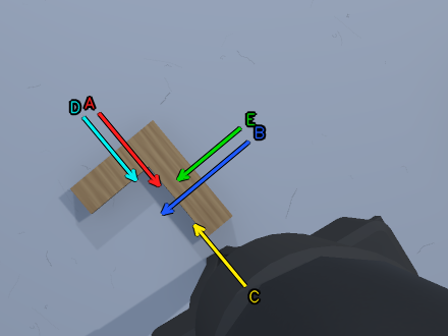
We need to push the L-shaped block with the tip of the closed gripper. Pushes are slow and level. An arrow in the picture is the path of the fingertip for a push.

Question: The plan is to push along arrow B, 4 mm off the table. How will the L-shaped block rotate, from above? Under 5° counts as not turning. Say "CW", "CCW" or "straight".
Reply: CW
